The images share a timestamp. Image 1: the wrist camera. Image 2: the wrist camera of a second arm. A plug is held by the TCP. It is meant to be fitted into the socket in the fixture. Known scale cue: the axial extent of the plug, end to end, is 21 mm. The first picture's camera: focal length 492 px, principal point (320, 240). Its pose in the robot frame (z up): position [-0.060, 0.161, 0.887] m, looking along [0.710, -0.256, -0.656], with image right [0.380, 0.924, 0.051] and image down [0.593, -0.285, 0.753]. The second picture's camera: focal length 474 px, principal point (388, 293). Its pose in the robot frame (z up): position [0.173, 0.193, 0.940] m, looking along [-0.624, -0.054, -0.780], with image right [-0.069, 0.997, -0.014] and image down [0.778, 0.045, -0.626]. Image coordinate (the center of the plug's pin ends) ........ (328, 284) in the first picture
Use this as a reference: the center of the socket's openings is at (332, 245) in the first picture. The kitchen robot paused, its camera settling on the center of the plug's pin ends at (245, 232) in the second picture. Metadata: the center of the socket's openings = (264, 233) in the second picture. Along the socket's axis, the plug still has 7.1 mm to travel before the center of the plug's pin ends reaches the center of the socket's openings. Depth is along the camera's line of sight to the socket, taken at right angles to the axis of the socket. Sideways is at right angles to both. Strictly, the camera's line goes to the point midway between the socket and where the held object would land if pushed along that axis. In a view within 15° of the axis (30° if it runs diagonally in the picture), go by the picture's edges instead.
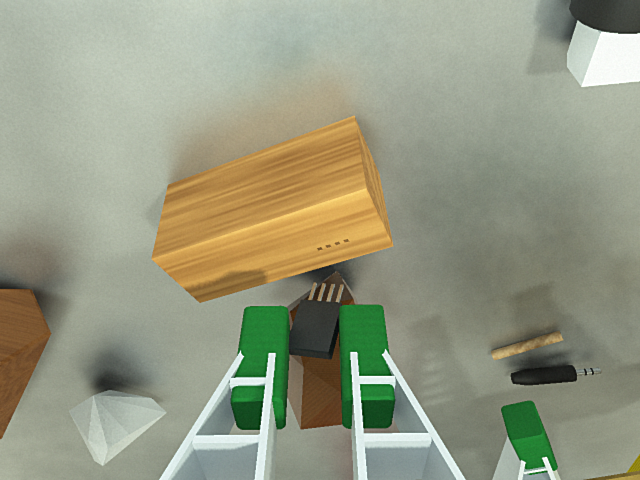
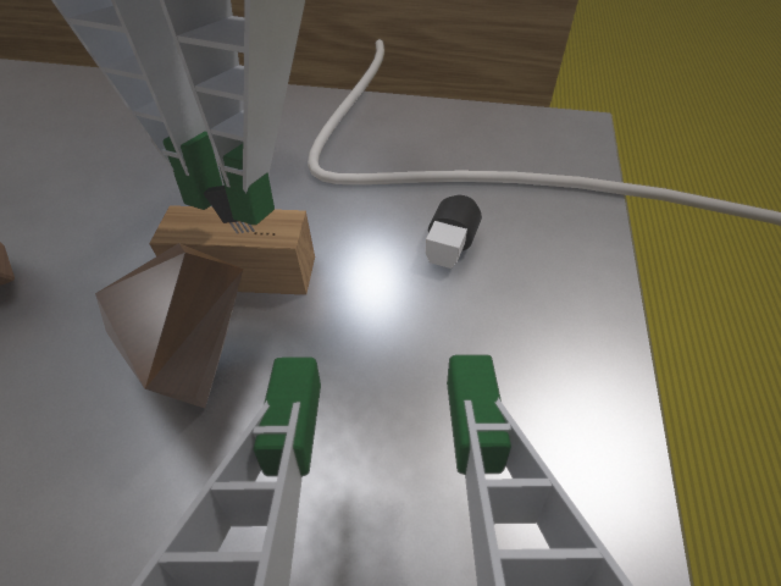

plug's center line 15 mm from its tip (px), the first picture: (314, 332)
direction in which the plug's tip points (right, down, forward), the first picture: [0.25, -0.75, 0.61]
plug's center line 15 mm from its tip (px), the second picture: (225, 201)
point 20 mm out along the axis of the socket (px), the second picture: (252, 195)
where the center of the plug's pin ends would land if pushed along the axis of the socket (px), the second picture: (250, 244)
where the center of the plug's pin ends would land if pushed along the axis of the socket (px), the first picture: (327, 263)
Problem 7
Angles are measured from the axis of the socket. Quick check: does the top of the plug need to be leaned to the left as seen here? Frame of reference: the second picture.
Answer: No.
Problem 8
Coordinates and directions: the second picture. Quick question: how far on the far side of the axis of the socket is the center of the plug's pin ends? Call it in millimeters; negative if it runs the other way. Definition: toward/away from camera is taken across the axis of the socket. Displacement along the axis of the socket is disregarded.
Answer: -4.1
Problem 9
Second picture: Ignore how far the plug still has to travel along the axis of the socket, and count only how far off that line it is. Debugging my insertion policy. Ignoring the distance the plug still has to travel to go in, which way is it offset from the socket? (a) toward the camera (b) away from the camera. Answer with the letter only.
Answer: a
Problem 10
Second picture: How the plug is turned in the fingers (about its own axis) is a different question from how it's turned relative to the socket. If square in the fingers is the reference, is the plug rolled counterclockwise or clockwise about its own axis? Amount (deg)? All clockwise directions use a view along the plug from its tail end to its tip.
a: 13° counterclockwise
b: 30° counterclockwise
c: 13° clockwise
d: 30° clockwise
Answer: a
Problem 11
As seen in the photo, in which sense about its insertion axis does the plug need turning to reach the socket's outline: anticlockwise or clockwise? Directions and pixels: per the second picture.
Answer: anticlockwise
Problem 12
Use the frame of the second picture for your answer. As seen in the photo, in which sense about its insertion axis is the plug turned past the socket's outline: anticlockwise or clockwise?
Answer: clockwise
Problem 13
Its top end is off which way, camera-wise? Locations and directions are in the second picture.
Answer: Away from the camera.
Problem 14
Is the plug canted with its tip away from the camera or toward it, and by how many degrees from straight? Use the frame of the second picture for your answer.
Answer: Tip toward the camera, 12°
